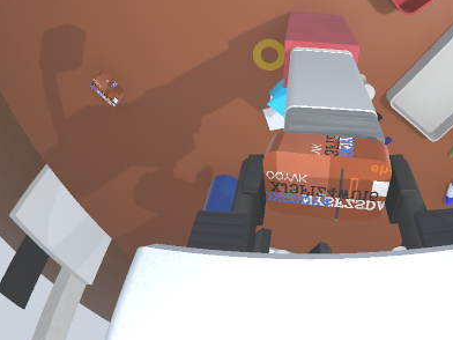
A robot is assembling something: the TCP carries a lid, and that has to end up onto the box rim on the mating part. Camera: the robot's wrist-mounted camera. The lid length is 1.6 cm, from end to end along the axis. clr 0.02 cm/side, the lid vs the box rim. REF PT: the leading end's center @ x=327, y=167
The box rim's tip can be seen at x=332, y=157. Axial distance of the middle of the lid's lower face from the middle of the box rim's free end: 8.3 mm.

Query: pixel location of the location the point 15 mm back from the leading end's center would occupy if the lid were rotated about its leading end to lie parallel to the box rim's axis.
x=329, y=190
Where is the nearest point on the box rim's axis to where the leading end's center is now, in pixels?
x=333, y=168
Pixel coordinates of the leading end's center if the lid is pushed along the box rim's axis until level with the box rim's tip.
x=326, y=156
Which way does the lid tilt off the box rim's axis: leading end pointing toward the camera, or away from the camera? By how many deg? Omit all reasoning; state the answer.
away, 6°
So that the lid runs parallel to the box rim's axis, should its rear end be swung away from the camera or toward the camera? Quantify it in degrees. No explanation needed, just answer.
away, 6°
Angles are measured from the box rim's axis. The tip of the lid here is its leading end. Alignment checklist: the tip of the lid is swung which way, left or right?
right
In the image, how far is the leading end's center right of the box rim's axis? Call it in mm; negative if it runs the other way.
-3
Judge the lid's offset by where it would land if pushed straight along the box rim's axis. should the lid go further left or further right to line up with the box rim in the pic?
further right
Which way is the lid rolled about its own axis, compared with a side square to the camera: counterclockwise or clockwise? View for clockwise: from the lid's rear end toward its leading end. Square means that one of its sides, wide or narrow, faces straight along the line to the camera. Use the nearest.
counterclockwise
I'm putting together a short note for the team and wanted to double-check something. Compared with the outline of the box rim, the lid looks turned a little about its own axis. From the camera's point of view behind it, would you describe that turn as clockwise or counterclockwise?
Counterclockwise
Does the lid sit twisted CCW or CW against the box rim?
It sits twisted 3° CCW.
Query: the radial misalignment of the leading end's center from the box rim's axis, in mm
3 mm
